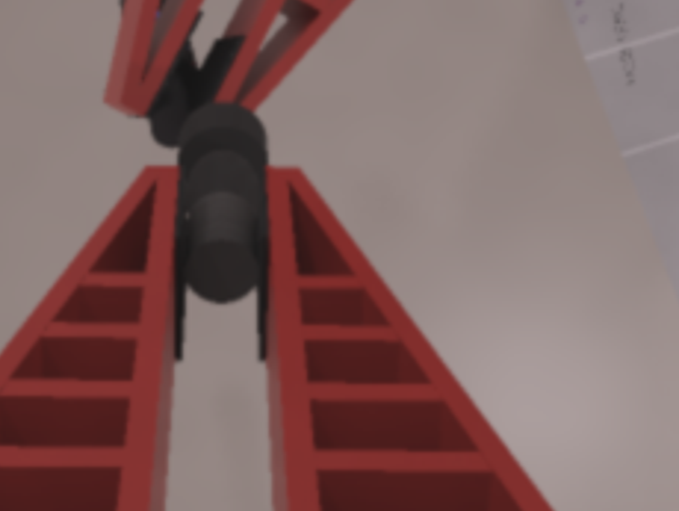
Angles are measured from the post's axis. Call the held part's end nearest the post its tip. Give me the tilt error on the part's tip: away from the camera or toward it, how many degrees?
Toward the camera, 3.7°

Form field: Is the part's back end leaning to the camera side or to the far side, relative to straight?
The back end leans 3.7° to the far side.

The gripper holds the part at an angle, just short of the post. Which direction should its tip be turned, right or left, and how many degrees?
Left, 6.7 degrees

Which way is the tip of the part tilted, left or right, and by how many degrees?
Right, 6.7 degrees

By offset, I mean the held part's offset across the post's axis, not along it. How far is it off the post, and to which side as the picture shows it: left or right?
7.2 mm to the right

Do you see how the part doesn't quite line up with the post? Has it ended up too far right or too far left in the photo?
It's ended up too far right.

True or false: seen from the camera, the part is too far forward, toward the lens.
False

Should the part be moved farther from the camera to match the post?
No

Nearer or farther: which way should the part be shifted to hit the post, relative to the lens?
Nearer
